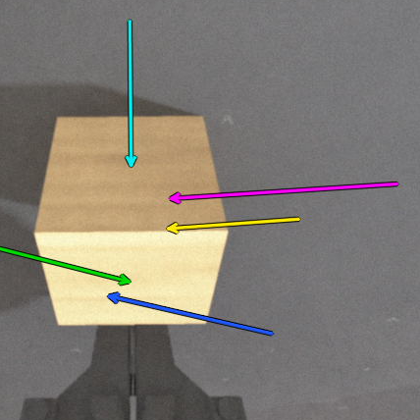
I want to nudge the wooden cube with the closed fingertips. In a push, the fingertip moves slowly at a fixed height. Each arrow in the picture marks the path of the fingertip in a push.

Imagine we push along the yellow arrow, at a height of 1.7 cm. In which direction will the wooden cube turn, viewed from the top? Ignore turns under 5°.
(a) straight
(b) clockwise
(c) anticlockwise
a
